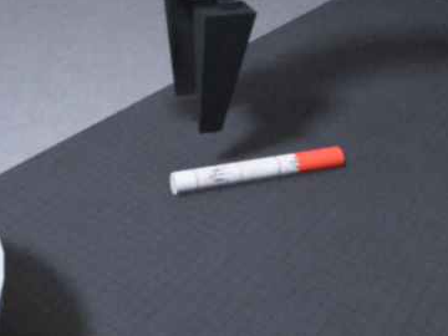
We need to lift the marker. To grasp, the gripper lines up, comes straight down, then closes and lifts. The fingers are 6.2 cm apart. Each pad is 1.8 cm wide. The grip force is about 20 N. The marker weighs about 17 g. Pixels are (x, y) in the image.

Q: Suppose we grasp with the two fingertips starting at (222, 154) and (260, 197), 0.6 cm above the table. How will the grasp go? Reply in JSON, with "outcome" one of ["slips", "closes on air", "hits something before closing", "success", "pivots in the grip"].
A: {"outcome": "success"}
